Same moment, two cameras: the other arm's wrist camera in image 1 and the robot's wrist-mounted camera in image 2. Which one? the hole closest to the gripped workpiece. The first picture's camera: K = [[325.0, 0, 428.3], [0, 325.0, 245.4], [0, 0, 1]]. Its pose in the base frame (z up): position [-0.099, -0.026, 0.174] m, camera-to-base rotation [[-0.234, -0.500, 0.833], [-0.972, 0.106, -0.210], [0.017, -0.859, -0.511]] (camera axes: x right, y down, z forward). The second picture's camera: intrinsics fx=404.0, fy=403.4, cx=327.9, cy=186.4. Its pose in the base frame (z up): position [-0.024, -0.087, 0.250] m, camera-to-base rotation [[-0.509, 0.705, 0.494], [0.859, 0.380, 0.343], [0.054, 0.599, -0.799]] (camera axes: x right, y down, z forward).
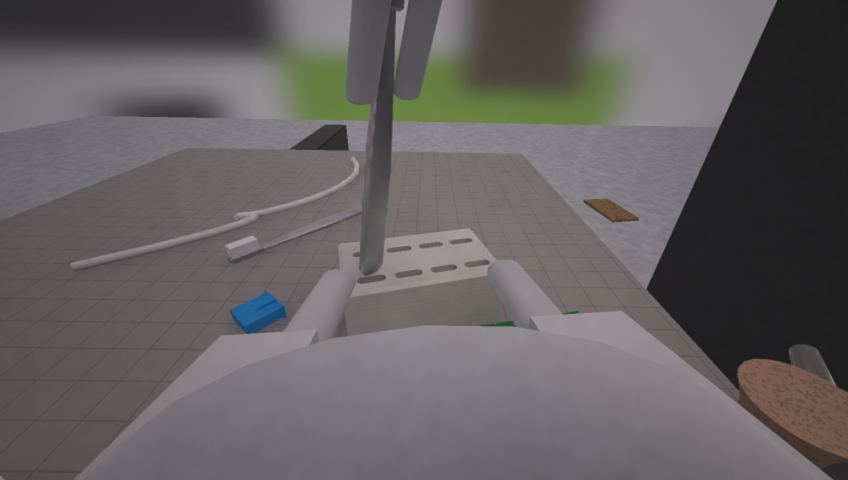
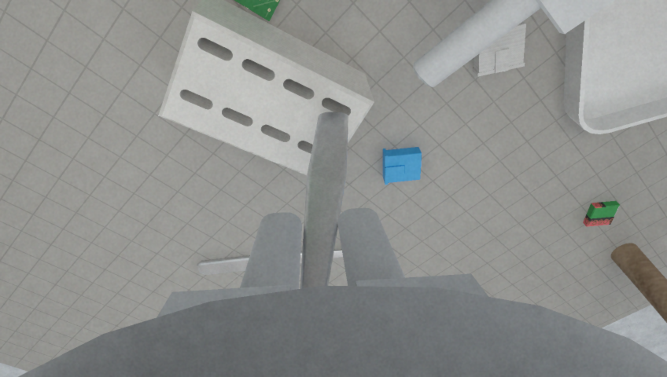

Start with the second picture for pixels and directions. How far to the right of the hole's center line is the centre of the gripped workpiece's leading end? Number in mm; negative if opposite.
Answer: -1.9
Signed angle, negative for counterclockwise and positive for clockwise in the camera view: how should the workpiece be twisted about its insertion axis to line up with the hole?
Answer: 30°
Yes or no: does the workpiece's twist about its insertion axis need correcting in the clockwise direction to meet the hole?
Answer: Yes
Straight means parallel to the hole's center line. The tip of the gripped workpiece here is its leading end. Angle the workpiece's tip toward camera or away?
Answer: toward
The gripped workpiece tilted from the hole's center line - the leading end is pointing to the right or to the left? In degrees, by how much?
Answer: 6 degrees right
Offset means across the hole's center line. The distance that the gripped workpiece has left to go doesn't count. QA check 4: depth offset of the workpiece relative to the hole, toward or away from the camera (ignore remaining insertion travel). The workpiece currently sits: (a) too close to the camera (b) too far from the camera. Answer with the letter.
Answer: b
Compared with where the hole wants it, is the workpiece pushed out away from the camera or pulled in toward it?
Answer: Pushed out
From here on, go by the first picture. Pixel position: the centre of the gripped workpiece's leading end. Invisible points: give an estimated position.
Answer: [370, 272]
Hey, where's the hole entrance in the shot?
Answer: [371, 279]
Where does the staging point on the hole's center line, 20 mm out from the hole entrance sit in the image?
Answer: [368, 247]
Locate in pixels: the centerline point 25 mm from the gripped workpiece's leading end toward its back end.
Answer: [373, 231]
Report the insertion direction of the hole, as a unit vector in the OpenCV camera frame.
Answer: [-0.02, 0.86, 0.51]
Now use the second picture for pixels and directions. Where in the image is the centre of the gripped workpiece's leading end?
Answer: [333, 114]
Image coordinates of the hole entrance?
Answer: [336, 107]
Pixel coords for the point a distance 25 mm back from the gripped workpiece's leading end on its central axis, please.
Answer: [331, 136]
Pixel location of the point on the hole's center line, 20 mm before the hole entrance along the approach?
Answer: [339, 126]
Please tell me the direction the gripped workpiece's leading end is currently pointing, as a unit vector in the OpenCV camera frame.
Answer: [0.06, -0.54, 0.84]
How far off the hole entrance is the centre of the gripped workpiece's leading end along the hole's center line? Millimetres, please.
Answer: 2.3 mm
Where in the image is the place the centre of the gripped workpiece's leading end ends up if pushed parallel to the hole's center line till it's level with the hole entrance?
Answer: [333, 112]
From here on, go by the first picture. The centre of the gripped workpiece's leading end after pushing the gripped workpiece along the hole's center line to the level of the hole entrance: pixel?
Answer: [370, 275]
